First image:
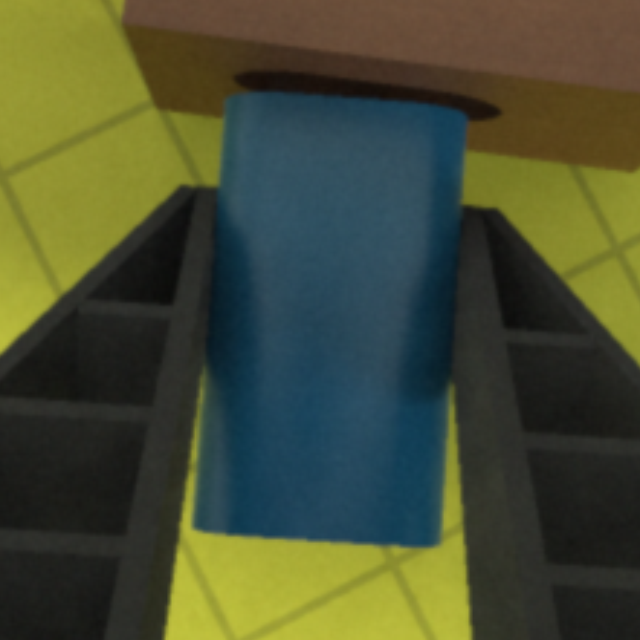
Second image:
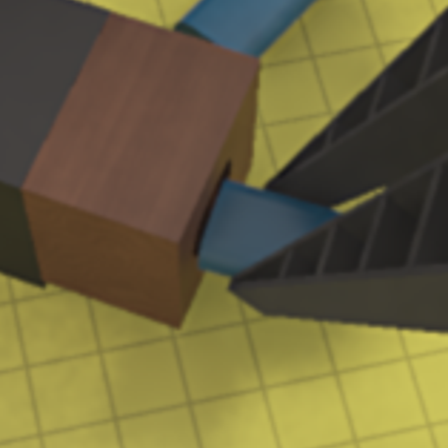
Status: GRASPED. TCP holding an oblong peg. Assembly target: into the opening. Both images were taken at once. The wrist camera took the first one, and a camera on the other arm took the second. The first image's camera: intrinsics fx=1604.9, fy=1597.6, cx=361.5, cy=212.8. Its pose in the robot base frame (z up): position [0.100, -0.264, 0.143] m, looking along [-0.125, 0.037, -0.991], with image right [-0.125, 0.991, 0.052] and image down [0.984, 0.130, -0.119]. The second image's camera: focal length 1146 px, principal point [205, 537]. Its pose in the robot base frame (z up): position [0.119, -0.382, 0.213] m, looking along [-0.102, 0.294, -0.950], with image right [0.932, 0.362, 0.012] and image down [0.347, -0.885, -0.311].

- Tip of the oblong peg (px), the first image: [346, 110]
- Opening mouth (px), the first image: [367, 96]
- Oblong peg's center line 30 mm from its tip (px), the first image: [319, 494]
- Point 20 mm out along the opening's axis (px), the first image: [334, 354]
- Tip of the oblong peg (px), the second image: [213, 224]
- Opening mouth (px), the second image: [212, 208]
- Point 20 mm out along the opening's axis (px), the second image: [309, 242]
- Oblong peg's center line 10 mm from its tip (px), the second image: [261, 238]
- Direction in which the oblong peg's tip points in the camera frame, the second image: [-0.95, -0.30, 0.09]
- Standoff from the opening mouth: 1 mm
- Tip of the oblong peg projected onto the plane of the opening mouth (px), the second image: [209, 223]
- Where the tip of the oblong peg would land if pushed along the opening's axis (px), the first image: [347, 101]
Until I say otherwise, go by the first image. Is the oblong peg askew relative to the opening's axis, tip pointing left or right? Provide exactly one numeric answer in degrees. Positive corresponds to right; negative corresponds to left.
-3
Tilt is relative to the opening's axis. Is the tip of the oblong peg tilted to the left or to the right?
The tip is tilted to the left.
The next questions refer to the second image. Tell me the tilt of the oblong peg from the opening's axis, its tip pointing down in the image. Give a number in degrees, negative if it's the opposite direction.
3
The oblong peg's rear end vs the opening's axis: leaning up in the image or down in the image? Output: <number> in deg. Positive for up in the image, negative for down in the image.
3
